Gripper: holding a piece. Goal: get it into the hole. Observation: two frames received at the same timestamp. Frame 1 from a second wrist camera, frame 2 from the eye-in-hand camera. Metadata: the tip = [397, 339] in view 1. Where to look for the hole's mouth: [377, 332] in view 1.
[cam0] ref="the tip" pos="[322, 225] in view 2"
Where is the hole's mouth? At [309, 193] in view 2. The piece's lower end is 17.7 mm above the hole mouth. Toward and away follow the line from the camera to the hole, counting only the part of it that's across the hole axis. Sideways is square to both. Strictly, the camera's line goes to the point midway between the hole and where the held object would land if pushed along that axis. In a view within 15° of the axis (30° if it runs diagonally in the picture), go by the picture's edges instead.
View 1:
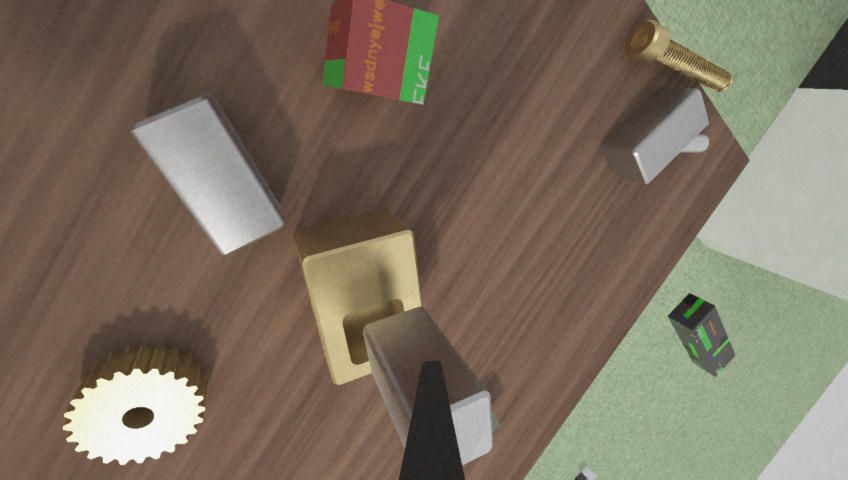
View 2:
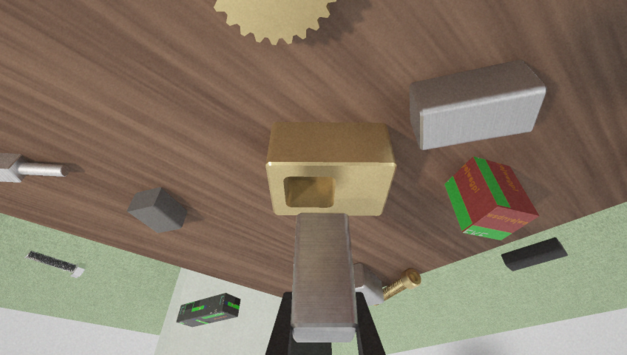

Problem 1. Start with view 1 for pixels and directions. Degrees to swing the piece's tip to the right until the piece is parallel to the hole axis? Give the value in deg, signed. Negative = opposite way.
0.0

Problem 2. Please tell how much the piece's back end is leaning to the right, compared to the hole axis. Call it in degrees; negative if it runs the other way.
0.0

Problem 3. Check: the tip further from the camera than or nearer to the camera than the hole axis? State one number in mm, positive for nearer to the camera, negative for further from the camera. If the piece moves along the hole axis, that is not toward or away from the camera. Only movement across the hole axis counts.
5.3

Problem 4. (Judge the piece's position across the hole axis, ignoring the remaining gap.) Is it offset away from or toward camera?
Toward

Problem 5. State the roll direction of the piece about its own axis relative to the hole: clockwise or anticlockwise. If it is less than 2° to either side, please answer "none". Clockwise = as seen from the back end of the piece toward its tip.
none
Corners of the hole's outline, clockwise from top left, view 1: [340, 316], [402, 296], [409, 346], [352, 367]
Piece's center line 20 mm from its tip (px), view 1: [416, 372]
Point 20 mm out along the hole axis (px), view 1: [391, 360]
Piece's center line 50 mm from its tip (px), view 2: [323, 333]
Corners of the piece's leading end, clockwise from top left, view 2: [298, 212], [346, 212], [343, 236], [300, 236]
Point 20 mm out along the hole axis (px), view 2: [309, 224]
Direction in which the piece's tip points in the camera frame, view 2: [0.00, -0.74, 0.67]
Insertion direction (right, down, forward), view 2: [0.00, -0.74, 0.67]
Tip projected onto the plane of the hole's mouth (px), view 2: [321, 197]
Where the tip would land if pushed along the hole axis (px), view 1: [384, 316]

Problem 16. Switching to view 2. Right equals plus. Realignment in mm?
-6.6 mm

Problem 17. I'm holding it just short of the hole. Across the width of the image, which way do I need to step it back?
To the left.
